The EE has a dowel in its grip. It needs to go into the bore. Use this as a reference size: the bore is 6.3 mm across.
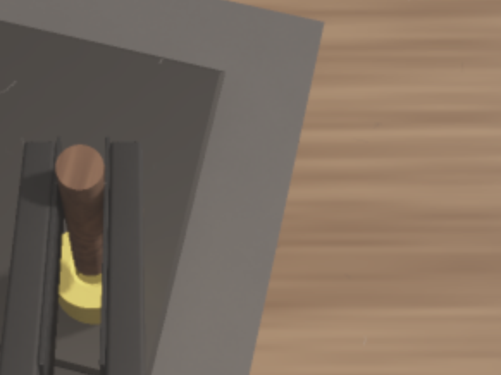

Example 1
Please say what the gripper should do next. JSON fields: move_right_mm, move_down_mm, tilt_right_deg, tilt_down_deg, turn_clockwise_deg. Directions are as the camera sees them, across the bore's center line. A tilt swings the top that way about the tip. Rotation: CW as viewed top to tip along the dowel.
{"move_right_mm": 0.1, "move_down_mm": 0.0, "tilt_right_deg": 0, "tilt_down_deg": 0, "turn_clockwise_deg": 0}
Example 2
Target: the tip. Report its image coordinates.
x=90, y=258
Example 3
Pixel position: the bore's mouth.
x=92, y=265
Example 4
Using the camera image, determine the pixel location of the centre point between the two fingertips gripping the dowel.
x=84, y=170
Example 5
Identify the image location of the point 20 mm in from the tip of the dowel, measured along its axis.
x=86, y=223
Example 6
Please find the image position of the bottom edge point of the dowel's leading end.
x=90, y=276
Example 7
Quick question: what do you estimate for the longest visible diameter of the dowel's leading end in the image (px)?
36
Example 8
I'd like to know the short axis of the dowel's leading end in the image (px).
35
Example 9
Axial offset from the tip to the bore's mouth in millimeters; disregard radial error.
Unclear when looking along the axis: probably 2 to 20 mm. A side view would settle it.
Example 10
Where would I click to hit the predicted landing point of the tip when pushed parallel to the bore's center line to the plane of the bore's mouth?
x=91, y=265
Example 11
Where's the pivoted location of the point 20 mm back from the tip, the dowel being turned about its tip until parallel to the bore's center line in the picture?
x=86, y=224
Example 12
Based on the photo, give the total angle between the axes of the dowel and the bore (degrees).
0.4
